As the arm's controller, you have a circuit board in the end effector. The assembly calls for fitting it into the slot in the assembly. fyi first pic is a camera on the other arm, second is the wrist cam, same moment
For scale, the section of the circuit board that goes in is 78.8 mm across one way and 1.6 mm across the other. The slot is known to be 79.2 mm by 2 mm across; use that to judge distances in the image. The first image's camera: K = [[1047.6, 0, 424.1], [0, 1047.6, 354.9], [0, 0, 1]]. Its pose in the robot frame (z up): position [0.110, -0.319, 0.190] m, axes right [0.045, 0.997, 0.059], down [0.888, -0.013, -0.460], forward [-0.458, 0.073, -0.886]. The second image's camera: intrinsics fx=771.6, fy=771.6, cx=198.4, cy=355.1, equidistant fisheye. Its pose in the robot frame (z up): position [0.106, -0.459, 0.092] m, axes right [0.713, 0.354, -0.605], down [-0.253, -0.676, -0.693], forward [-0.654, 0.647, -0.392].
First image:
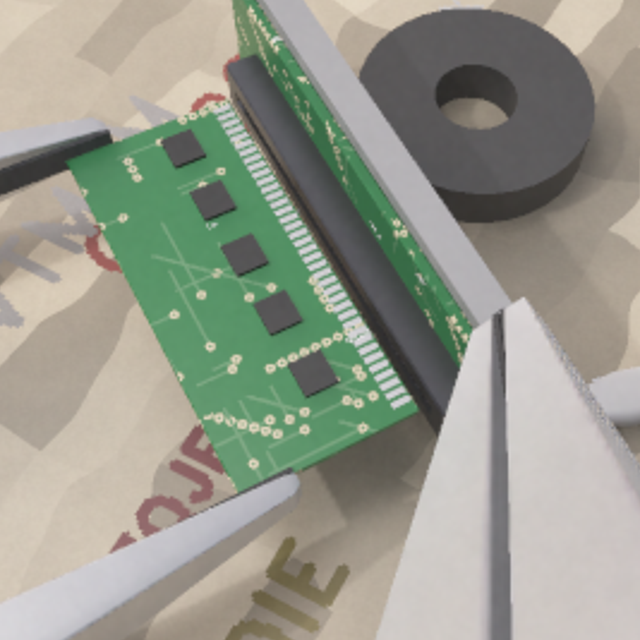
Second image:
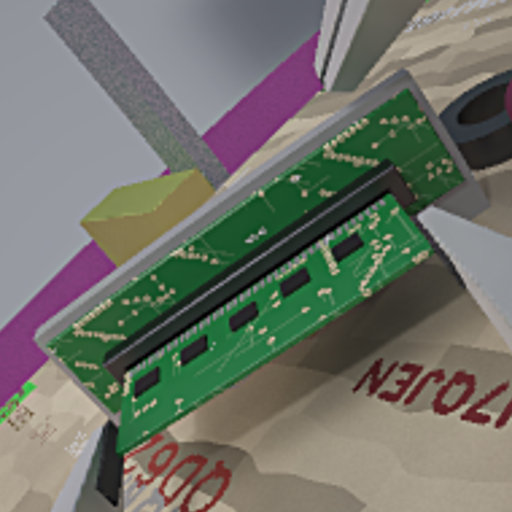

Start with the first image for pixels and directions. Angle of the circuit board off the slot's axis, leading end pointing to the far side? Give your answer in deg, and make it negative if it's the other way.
-0.1
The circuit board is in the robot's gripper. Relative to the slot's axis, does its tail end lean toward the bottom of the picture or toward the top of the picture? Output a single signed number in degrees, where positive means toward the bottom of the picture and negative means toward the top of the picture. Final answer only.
0.2
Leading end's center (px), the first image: x=316, y=244
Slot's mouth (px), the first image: x=325, y=241
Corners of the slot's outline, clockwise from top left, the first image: x=239, y=99, x=425, y=400, x=424, y=404, x=240, y=106
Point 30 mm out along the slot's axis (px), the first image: x=179, y=305
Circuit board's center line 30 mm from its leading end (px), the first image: x=169, y=309
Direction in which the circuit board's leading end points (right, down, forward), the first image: [0.87, -0.42, 0.27]
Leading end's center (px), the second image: x=254, y=288
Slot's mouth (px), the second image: x=254, y=285
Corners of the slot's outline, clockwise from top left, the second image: x=130, y=366, x=384, y=193, x=388, y=199, x=135, y=371
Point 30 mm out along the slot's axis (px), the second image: x=265, y=344
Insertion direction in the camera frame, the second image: [-0.01, -0.49, 0.87]
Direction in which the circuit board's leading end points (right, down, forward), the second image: [-0.01, -0.49, 0.87]
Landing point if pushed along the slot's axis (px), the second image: x=254, y=285
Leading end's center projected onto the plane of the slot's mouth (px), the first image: x=325, y=241
